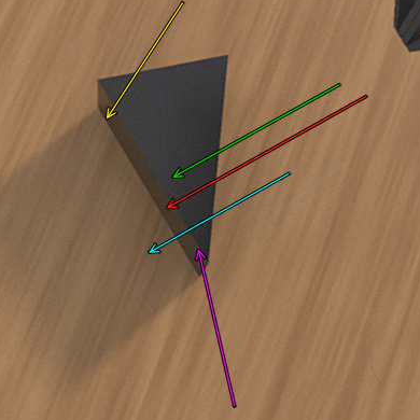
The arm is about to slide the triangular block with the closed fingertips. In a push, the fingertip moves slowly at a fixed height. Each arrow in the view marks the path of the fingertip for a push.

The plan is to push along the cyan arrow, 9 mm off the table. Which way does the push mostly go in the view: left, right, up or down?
left

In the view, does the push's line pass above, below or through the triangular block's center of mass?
Below it

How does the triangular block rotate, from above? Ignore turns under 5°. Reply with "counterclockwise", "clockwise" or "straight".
clockwise
